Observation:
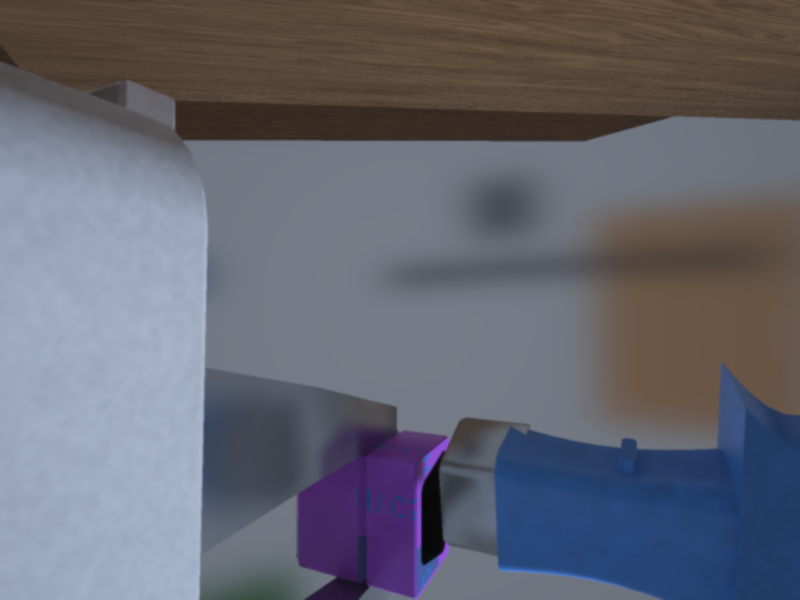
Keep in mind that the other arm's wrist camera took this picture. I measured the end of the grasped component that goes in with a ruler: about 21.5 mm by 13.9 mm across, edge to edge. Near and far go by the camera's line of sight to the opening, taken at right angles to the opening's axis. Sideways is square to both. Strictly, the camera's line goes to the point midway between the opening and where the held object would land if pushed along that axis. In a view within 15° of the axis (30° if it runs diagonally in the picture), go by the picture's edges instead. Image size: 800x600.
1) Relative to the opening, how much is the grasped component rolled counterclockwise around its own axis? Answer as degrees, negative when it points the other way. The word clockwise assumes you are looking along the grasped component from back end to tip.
10
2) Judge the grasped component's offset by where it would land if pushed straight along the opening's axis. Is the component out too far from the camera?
No
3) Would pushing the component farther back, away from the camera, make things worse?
No
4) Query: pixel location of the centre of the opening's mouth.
[434, 511]
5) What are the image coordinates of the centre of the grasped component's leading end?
[453, 485]
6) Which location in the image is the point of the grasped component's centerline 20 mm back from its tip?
[570, 505]
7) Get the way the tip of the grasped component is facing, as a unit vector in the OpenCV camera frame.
[-0.91, -0.01, 0.42]
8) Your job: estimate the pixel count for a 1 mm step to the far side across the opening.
1.6
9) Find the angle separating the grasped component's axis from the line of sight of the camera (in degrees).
73
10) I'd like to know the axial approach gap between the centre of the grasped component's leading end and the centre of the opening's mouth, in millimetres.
7.5
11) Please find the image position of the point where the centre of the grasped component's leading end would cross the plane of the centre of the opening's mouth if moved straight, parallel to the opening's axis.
[415, 478]
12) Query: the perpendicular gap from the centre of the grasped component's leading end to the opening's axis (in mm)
14.4
